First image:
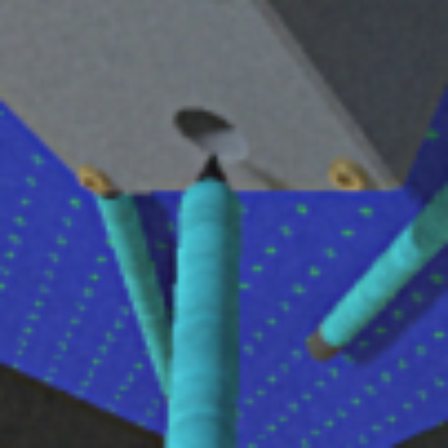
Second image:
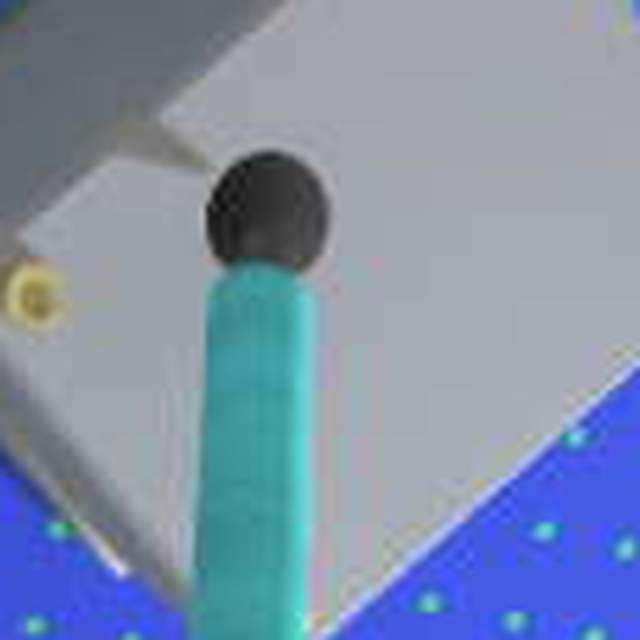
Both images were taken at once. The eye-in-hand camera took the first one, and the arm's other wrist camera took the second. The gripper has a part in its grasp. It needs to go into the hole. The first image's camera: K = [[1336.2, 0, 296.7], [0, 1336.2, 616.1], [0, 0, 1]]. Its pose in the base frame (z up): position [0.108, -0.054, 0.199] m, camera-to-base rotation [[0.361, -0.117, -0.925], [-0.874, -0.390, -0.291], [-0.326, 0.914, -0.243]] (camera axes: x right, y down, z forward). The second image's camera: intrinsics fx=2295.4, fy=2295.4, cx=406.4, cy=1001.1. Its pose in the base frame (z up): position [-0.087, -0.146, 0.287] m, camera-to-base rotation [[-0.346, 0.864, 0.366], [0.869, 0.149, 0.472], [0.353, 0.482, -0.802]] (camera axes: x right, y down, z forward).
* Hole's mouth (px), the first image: [210, 135]
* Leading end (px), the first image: [213, 156]
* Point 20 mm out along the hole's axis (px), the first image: [155, 251]
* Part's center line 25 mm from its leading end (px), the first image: [209, 267]
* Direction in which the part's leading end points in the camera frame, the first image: [-0.02, -0.80, 0.60]
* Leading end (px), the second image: [262, 222]
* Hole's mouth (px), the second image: [268, 219]
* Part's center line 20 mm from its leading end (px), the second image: [257, 371]
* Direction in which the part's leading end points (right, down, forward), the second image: [-0.02, -0.80, 0.60]
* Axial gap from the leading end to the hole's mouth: 2.9 mm
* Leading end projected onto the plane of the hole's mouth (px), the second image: [251, 216]
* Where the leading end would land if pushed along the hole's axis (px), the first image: [220, 140]
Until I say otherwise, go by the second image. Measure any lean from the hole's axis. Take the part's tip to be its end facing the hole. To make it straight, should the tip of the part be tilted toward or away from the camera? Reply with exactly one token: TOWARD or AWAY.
TOWARD
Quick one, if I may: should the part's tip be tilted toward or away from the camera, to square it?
Toward
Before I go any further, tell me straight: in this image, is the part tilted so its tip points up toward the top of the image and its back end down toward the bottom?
Yes
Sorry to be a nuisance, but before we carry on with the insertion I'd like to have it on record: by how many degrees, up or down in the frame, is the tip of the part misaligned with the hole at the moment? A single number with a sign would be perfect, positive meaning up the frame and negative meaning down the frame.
+32°
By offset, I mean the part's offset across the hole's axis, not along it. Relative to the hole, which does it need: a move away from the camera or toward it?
away
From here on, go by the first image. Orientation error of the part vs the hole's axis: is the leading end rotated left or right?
Left
